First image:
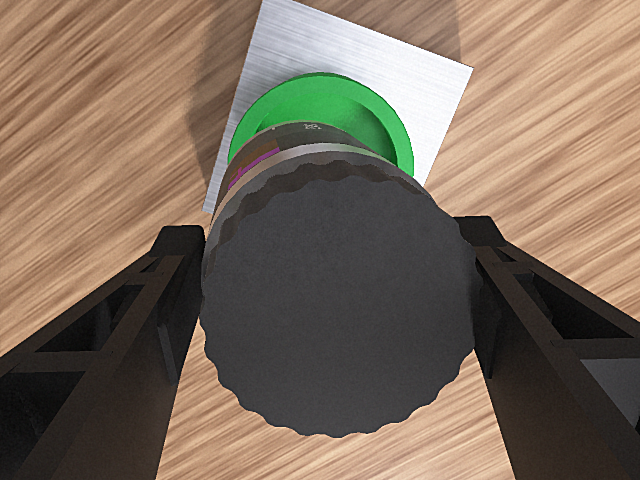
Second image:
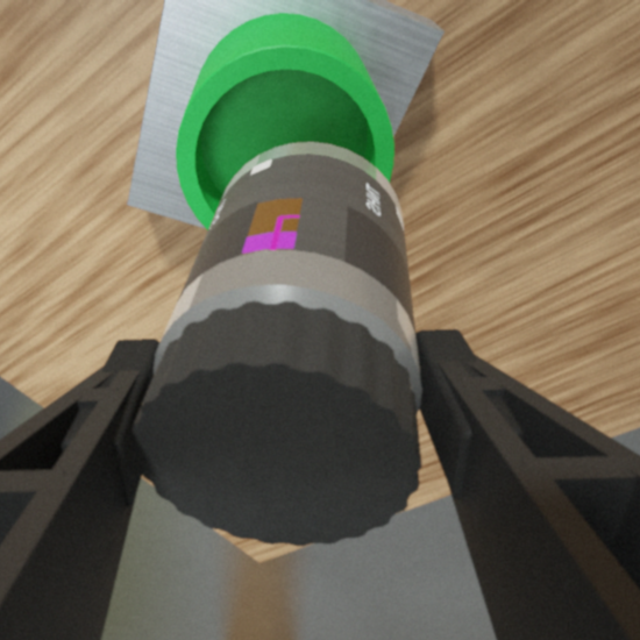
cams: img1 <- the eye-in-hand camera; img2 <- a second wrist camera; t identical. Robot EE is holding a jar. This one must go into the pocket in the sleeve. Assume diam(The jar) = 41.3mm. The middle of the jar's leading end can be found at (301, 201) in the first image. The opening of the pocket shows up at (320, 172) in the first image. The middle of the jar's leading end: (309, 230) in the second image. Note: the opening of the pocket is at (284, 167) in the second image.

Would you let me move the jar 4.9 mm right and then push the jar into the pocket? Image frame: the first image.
No. Swing the jar's back end 7 deg left, pivoting on its leading end. Then make that move, and guide it straight in.
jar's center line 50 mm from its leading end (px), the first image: (328, 273)
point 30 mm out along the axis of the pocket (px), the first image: (320, 195)
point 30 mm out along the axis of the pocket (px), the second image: (287, 218)
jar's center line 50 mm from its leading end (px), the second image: (285, 385)
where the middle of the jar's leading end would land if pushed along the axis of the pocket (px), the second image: (302, 167)
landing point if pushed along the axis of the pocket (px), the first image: (305, 172)
